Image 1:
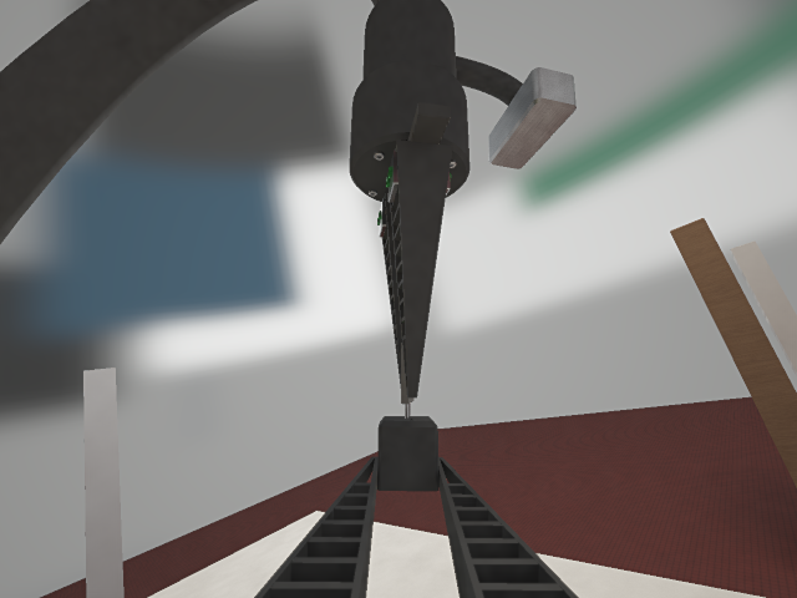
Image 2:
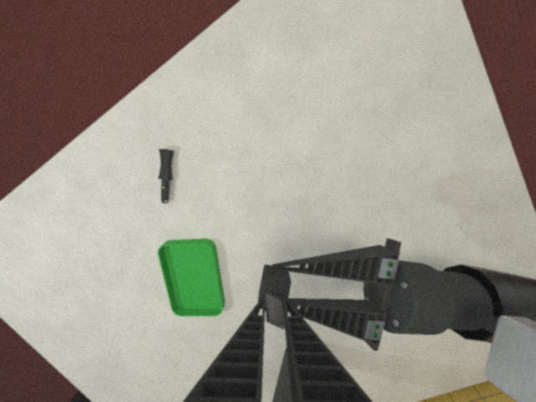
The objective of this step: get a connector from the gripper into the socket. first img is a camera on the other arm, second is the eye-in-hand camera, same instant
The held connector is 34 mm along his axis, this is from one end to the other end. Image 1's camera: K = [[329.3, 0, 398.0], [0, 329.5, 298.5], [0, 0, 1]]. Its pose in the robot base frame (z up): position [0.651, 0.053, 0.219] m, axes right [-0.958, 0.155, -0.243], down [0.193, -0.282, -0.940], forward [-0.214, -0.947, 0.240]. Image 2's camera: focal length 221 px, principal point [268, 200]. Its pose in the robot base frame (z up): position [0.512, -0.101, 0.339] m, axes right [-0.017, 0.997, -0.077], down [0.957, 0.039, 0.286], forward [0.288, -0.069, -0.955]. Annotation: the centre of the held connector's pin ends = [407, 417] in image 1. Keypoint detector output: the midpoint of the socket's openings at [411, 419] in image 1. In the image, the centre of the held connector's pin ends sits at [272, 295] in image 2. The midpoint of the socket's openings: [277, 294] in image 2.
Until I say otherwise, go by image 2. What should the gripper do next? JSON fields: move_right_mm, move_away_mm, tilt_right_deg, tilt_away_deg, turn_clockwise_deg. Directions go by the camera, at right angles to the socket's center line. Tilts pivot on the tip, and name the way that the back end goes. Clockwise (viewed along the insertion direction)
{"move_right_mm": 4.0, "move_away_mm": -0.5, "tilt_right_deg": -3, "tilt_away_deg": -1, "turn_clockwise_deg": -16}
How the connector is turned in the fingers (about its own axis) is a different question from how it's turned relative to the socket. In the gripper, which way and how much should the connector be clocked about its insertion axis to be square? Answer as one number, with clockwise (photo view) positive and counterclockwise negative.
-25°
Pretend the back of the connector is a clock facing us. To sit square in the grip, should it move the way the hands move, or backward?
It should move backward, 25°.
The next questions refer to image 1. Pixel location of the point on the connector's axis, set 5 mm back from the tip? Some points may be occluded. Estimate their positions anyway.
[407, 405]
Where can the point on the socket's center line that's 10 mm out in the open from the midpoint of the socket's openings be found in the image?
[411, 395]
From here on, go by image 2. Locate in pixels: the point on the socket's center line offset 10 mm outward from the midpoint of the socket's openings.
[278, 300]
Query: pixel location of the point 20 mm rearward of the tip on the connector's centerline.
[274, 310]
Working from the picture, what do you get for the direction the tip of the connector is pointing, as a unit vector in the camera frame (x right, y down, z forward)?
[-0.05, -0.06, 1.00]
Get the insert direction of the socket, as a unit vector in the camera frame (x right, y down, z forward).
[0.01, -0.05, 1.00]
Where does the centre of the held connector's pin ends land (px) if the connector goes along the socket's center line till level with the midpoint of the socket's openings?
[272, 295]
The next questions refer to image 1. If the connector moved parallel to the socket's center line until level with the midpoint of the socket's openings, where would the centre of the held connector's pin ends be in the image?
[407, 417]
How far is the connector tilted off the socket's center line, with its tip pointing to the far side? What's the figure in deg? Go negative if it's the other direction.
+3
